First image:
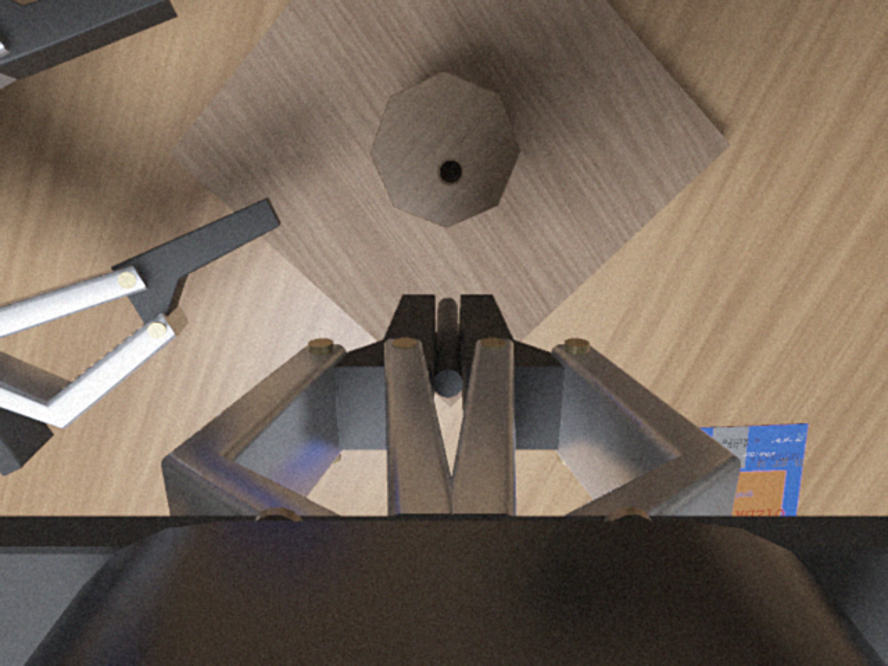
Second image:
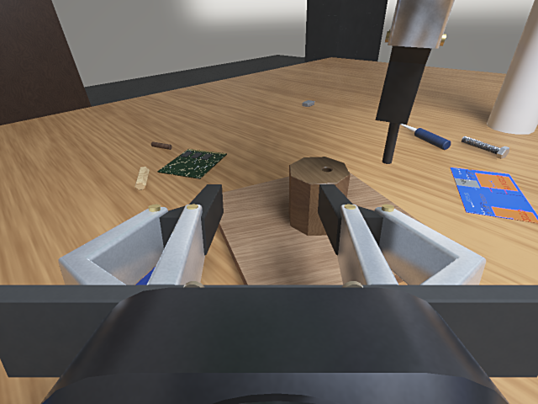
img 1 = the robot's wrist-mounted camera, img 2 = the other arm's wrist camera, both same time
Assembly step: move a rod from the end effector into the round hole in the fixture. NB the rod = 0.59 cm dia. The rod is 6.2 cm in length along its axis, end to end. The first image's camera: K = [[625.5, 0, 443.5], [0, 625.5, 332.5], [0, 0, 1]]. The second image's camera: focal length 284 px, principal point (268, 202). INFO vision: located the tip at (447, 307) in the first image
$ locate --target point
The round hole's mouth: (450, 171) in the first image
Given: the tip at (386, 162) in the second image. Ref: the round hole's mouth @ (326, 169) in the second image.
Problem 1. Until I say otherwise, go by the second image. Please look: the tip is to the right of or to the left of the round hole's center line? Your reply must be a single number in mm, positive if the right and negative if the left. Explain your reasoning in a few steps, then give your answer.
Tip at (386, 162), round hole at (326, 169)
Gap along the axis ≈ 12.1 mm
Pushed straight in, it lands at (383, 178)
Its miss has a component of 56.9 px to the right
Scale that way ≈ 1.51 px/mm
Offset = 56.9 / 1.51 = 37.7 mm
=> 37.7
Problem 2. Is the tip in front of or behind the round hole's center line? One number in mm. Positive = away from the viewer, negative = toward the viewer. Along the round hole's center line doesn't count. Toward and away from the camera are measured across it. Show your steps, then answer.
Tip at (386, 162), round hole at (326, 169)
Gap along the axis ≈ 12.1 mm
Pushed straight in, it lands at (383, 178)
Its miss has a component of 2.7 px toward the viewer
Scale that way ≈ 0.69 px/mm
Offset = 2.7 / 0.69 = 3.9 mm
=> -3.9
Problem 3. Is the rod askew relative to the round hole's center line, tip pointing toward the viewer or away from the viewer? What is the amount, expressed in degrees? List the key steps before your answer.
If it were straight, the rod would be seen about 65° from end-on
It's seen about 66° from end-on
Its back end leans 66 - 65 = 1° away from the viewer, so its tip points toward the viewer
=> 1° toward
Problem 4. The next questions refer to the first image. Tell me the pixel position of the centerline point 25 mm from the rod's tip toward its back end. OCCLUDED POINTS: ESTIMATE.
(447, 331)
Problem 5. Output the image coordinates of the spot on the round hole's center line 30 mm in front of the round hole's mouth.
(449, 178)
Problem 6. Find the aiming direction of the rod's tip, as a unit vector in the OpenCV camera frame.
[0.01, -0.29, 0.96]
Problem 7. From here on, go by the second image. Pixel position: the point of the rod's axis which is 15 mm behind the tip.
(391, 139)
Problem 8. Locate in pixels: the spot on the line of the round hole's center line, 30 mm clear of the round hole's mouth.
(330, 128)
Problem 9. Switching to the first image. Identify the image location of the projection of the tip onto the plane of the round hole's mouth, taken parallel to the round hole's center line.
(448, 297)
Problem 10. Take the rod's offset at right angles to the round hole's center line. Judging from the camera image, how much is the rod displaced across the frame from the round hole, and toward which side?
0.7 mm toward the left
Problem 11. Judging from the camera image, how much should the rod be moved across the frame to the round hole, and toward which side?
0.7 mm toward the right
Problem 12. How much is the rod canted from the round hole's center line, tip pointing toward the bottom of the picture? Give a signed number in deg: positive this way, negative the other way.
1
